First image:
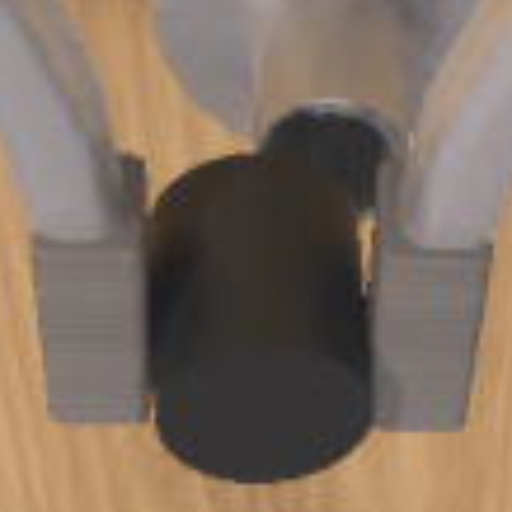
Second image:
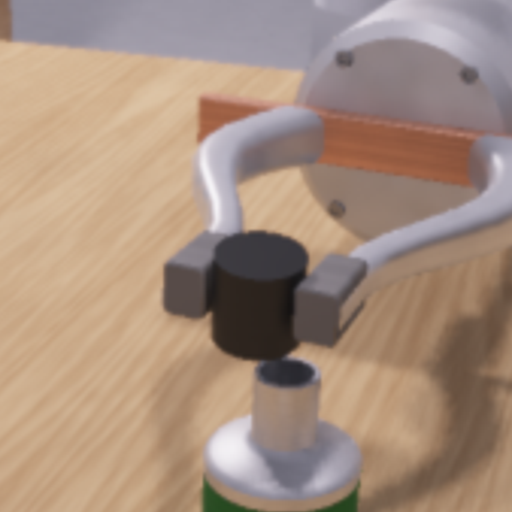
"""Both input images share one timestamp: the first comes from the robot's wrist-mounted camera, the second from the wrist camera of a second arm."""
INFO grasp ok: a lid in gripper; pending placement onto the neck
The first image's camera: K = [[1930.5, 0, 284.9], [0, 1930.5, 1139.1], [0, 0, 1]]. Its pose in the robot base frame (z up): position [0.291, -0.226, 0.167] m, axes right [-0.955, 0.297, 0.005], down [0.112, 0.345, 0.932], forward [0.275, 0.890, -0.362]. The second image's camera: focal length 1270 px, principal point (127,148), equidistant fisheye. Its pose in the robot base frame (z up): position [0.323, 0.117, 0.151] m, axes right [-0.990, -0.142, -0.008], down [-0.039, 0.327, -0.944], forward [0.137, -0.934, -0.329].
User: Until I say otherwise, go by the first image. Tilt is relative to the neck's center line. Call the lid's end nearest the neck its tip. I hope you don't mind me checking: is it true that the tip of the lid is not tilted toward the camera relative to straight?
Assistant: No

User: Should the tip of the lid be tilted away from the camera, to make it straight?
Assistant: Yes

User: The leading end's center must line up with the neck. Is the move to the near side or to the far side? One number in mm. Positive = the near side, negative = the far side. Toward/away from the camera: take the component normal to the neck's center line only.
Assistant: 0

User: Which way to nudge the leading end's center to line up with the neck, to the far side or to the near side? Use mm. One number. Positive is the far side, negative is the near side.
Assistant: 0

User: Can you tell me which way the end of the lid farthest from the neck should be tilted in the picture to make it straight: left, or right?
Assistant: Left
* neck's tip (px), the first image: (330,168)
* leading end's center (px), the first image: (252,229)
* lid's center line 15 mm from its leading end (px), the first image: (262,380)
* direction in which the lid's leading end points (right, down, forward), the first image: [-0.06, -0.96, 0.26]
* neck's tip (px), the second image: (287,371)
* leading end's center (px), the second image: (256,335)
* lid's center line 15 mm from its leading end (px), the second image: (260,271)
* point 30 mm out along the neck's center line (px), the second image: (294,233)
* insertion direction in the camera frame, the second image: [0.01, 0.94, 0.33]
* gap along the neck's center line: 7 mm
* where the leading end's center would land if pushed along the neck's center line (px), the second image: (255,365)
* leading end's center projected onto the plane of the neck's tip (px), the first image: (252,169)

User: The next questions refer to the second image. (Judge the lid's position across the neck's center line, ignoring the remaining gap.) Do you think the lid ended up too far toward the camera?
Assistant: No

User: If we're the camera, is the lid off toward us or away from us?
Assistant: away from us
